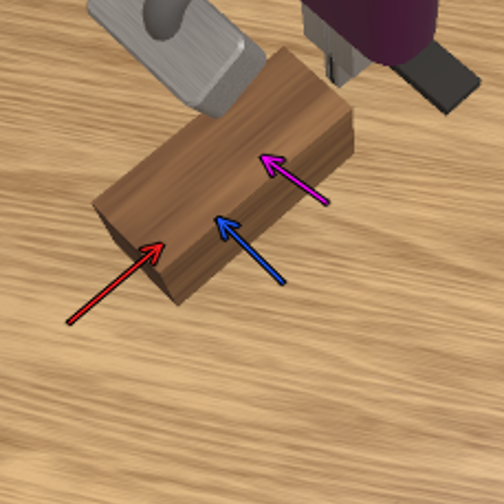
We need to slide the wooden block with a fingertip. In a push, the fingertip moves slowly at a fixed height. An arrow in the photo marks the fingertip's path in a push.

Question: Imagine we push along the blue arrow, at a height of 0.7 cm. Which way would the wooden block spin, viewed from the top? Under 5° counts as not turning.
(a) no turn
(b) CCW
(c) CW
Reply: c
